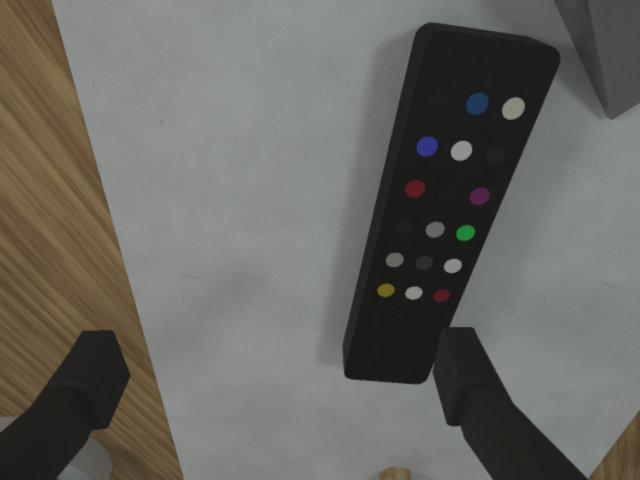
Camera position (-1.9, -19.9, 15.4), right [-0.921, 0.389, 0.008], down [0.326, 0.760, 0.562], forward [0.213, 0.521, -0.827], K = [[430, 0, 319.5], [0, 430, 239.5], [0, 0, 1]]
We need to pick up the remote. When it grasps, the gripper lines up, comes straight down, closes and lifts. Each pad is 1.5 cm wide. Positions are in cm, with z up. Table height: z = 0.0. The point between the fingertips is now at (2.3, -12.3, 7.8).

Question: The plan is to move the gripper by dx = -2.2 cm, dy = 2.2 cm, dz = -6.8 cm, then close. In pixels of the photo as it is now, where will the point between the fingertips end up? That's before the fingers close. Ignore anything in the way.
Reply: (364, 239)

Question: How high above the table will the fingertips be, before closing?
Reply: 1.0 cm

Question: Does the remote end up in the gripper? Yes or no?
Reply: No

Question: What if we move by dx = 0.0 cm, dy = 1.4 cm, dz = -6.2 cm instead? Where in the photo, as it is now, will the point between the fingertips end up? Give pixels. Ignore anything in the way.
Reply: (306, 253)

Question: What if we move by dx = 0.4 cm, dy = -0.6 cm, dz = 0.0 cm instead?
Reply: (256, 340)

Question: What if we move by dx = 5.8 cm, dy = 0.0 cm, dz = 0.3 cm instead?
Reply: (94, 416)
